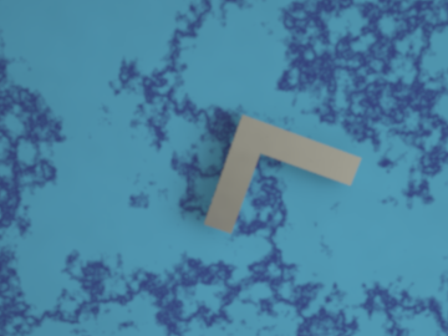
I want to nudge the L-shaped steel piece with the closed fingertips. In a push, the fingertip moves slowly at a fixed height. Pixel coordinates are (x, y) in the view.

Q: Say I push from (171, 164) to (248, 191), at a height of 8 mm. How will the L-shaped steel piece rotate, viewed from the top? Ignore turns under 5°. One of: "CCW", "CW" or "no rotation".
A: CCW
